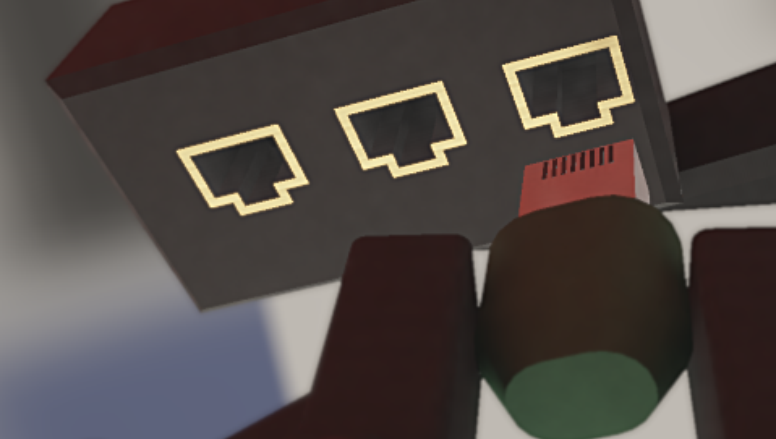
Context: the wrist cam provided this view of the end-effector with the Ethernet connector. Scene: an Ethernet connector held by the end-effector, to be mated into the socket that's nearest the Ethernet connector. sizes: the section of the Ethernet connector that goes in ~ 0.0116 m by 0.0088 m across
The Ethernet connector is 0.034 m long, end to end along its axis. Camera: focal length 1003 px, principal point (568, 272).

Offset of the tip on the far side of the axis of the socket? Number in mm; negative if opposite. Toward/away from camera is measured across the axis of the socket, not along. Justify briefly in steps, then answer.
Tip at (587, 177), socket at (569, 83)
Gap along the axis ≈ 22.0 mm
Pushed straight in, it lands at (585, 79)
Its miss has a component of 3.4 px to the near side
Scale that way ≈ 7.38 px/mm
Offset = 3.4 / 7.38 = 0.5 mm
=> -0.5

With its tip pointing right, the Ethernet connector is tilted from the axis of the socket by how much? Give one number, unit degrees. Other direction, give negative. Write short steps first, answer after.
Tip at (587, 177)
30 mm back along its center line: (581, 369)
If it were straight, that would be at (592, 378)
The difference has a component of 10.3 px left
At about 12.32 px/mm, that's 10.3 / 12.32 = 0.8 mm
Its rear end leans asin(0.8 / 30) = 2° that way, so its tip points right
=> 2

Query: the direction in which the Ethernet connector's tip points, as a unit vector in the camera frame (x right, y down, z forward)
[0.03, -0.59, 0.81]

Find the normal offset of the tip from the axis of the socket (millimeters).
2.0 mm
